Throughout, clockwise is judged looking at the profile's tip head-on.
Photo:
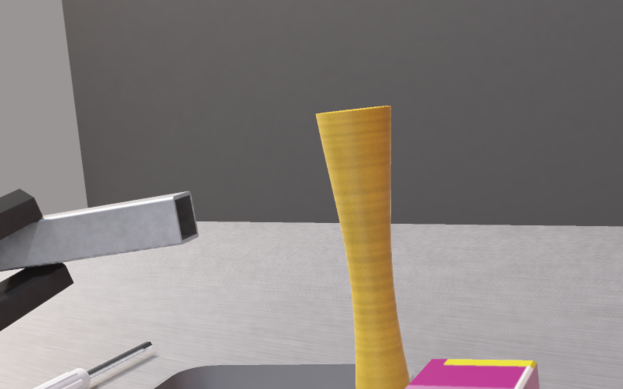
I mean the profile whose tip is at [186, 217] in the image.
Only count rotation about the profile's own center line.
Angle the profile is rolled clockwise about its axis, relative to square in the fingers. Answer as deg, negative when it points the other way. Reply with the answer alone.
22
